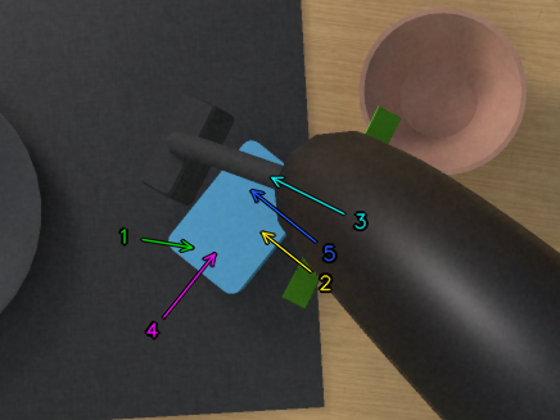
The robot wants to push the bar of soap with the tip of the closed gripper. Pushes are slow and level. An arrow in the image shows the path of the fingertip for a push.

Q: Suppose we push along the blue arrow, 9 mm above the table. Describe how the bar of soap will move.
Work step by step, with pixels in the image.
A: The push goes from [315, 242] to [252, 190].
In the image, it goes mostly left.
The center of mass is at [243, 217].
The push's line passes above the center of mass.
Pushing left, above the center of mass, turns it counterclockwise.
Answer: It slides, and turns counterclockwise by about 35° (seen from above).
